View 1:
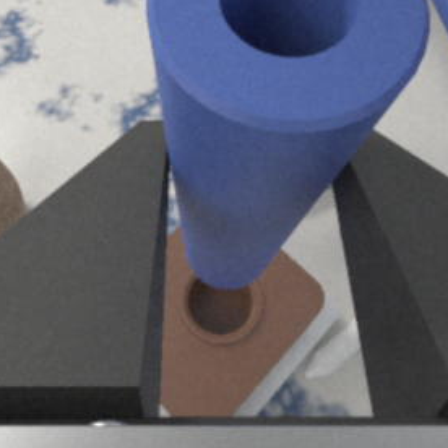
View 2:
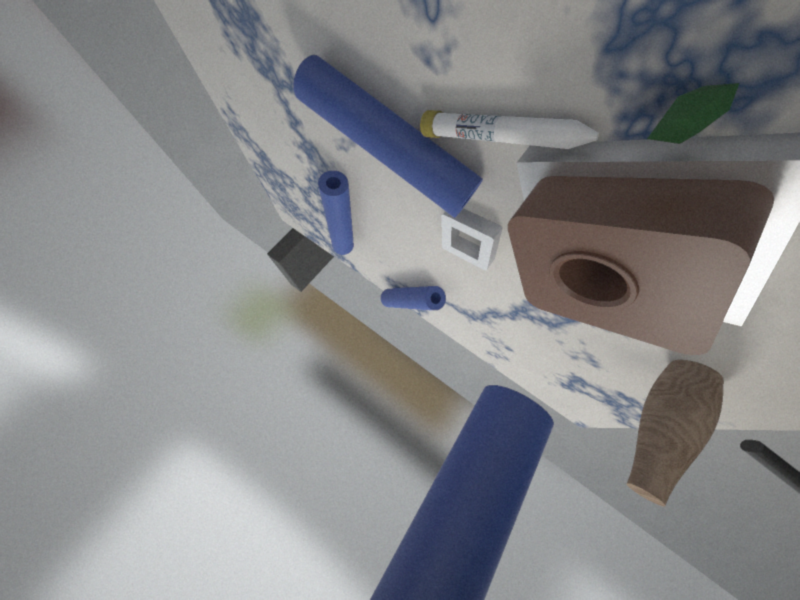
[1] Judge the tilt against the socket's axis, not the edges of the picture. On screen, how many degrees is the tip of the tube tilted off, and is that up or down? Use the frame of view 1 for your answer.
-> 9.7°, up
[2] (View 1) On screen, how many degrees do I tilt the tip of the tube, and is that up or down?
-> 9.7°, down
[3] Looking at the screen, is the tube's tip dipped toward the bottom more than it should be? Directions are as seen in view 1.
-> No
